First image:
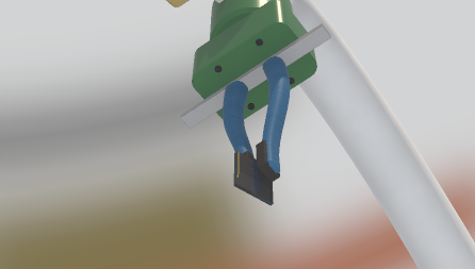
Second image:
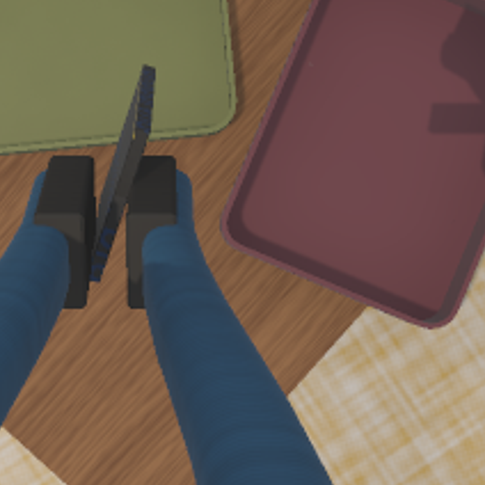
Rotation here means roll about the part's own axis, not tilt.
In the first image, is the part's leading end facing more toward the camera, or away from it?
Toward

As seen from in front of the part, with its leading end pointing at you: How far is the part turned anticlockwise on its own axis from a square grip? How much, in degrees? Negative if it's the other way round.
18
